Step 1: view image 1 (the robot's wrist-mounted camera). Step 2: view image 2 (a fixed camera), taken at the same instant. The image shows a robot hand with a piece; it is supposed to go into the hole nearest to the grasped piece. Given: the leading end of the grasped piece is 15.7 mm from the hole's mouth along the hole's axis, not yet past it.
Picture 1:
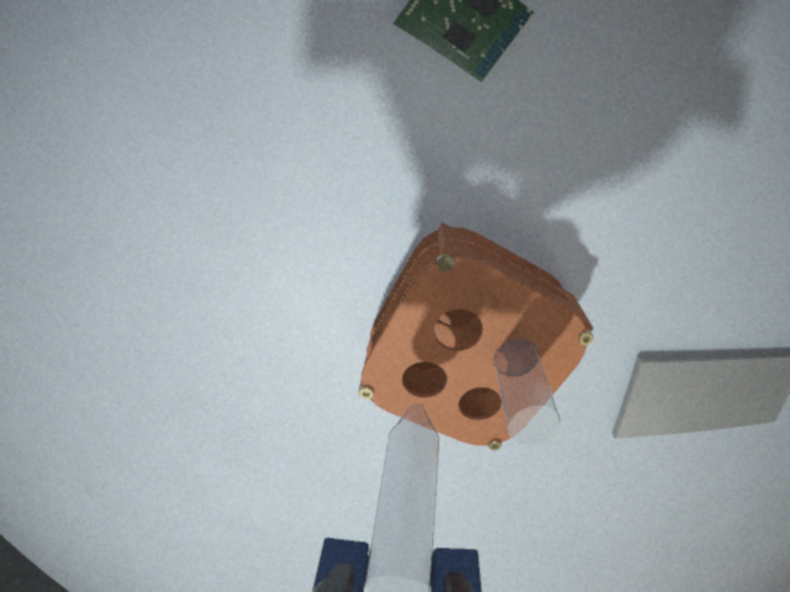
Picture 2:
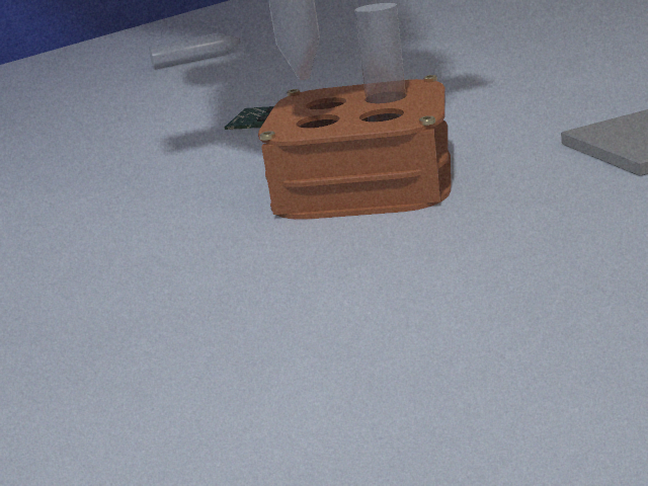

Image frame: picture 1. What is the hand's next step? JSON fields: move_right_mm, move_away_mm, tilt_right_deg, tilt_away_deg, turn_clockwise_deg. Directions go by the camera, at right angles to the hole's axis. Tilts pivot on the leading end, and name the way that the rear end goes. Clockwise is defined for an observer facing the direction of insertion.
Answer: {"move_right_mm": 2.2, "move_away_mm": 1.4, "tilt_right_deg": 2, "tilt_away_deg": -4, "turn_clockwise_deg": 0}
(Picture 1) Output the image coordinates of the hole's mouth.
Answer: (424, 380)
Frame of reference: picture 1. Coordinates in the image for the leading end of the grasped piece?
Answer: (417, 406)
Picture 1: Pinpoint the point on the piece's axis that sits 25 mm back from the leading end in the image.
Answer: (410, 470)
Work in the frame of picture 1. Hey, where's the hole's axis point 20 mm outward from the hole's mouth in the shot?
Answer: (423, 419)
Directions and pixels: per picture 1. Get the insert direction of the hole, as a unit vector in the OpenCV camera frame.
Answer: [0.08, -0.48, 0.88]
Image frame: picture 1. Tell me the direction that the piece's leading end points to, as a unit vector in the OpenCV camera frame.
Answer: [0.12, -0.54, 0.83]
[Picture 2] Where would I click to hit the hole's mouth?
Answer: (317, 121)
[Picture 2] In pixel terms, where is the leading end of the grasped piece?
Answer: (304, 78)
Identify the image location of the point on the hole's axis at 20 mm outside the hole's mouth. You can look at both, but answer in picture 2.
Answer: (309, 65)
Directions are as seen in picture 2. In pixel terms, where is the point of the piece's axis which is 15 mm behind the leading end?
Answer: (297, 35)
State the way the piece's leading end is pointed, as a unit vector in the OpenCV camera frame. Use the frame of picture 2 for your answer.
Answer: [0.15, 0.86, 0.48]
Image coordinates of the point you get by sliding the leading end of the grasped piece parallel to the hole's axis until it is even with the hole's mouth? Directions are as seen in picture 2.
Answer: (310, 121)
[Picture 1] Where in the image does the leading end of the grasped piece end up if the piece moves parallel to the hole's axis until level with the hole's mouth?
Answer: (418, 376)
